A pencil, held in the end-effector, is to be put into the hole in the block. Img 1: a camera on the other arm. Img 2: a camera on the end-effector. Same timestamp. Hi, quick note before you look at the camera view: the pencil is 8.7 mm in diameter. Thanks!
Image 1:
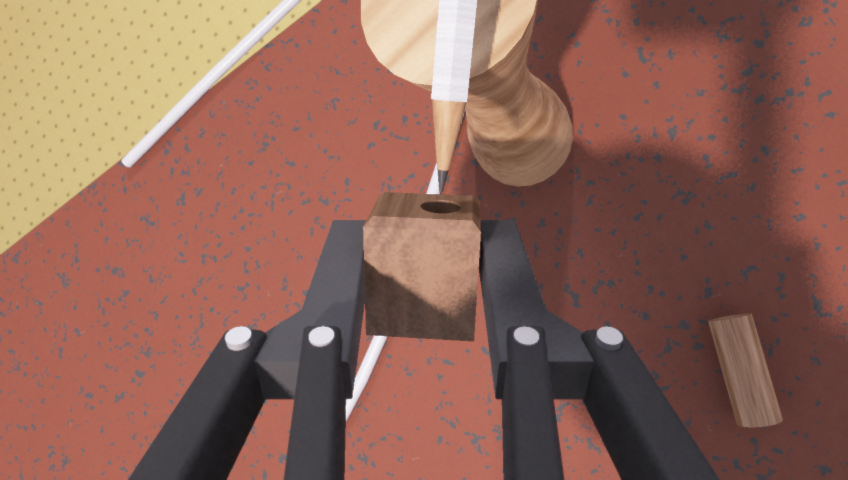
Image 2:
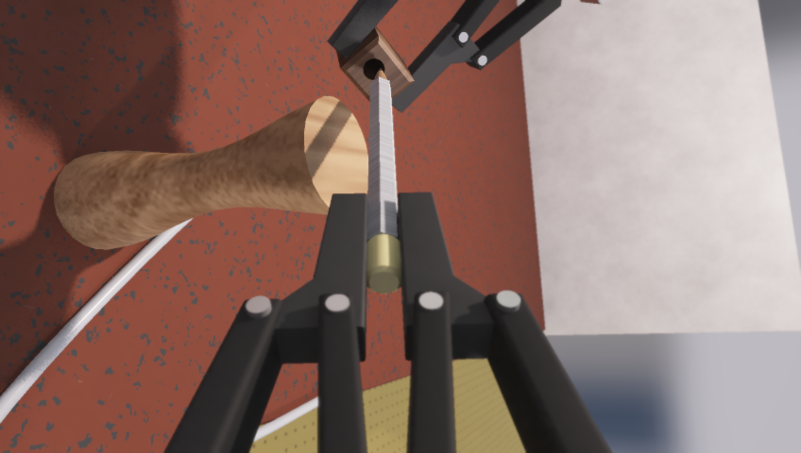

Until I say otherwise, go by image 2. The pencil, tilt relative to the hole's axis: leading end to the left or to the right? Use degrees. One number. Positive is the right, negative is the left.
8
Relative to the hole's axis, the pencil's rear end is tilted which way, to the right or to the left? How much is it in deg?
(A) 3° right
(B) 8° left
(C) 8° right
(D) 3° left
B
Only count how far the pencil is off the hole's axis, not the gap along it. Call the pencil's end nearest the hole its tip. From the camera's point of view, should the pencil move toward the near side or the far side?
Toward the far side.
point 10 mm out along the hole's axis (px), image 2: (376, 77)
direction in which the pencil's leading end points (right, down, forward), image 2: [-0.04, -0.60, 0.80]
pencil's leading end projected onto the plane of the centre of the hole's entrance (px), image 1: (440, 210)
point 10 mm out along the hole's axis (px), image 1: (442, 164)
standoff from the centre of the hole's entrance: 5 mm
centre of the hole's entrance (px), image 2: (373, 69)
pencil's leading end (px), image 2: (380, 68)
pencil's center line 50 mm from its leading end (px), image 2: (381, 121)
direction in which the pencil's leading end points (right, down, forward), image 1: [-0.08, 0.96, 0.27]
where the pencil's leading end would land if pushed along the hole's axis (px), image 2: (378, 65)
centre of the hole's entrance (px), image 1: (441, 206)
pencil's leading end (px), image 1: (440, 191)
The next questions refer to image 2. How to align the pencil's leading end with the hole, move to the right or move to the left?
left
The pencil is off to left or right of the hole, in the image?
Right
